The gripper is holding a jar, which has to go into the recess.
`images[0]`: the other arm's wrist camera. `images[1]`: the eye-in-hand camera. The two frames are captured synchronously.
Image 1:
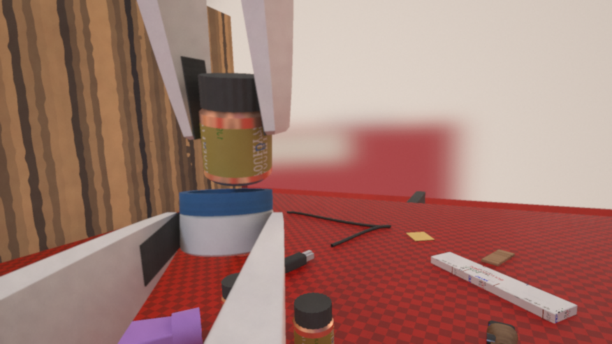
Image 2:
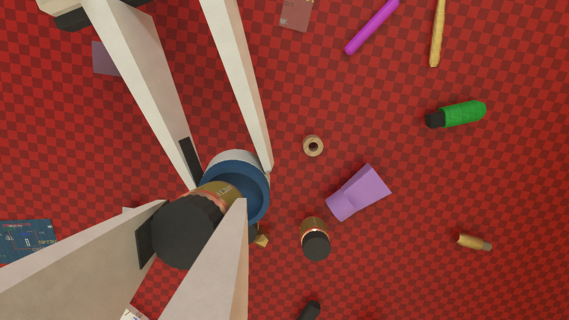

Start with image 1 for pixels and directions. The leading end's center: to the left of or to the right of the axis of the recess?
right

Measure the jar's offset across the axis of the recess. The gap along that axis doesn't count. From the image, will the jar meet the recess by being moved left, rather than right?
Yes
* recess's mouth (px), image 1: (227, 190)

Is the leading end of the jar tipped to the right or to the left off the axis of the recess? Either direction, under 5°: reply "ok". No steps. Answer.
ok

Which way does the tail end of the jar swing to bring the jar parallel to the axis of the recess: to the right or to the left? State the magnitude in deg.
right, 1.4°

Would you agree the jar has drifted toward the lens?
Yes

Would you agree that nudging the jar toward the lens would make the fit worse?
Yes
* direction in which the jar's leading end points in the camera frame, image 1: [-0.04, 0.93, 0.36]
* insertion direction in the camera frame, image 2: [-0.03, -0.42, 0.90]
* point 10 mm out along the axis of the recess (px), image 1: (226, 168)
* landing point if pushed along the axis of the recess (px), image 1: (239, 190)
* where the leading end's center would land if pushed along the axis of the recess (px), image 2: (222, 199)
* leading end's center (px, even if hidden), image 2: (220, 207)
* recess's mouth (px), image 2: (233, 199)
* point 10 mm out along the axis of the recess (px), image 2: (230, 209)
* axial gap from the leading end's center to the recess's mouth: 7 mm
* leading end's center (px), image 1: (238, 175)

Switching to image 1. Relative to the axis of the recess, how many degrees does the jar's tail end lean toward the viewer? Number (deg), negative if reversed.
21.1

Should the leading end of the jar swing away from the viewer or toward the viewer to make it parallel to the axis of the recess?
toward
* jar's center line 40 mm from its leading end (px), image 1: (235, 79)
